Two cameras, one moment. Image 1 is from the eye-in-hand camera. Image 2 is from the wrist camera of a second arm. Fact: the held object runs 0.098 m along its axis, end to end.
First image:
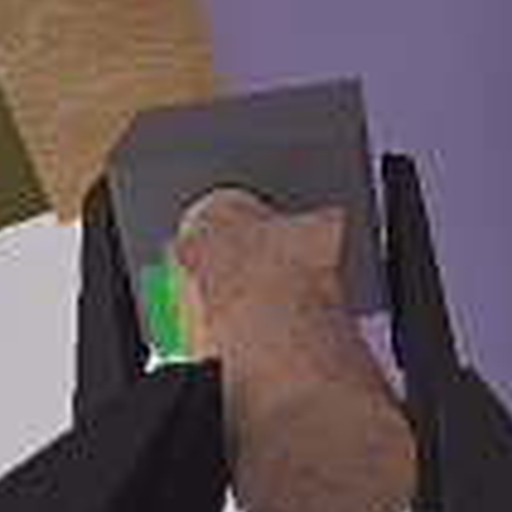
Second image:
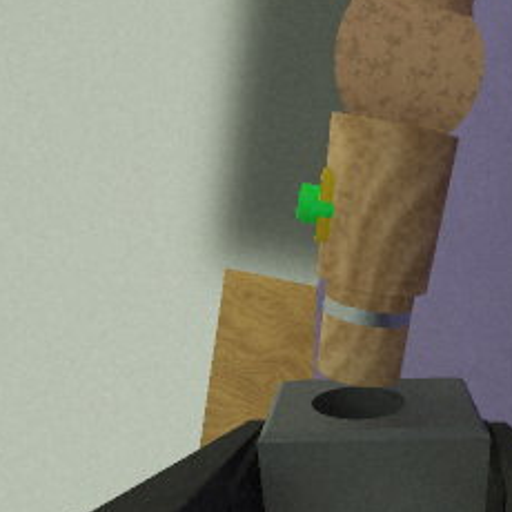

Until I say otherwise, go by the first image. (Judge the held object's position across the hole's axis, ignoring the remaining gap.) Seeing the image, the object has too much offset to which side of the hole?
The left
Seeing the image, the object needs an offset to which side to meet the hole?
The right
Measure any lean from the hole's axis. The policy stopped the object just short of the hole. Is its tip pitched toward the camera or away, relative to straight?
Its tip is pitched away from the camera.
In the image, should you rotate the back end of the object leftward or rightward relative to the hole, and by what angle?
Leftward, 9°
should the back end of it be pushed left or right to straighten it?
left
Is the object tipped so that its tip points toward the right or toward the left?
Its tip points toward the left.
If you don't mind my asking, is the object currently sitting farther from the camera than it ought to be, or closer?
closer
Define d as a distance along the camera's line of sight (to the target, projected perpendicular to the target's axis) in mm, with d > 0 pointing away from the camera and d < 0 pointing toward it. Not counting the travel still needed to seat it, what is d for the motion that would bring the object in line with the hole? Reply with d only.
2
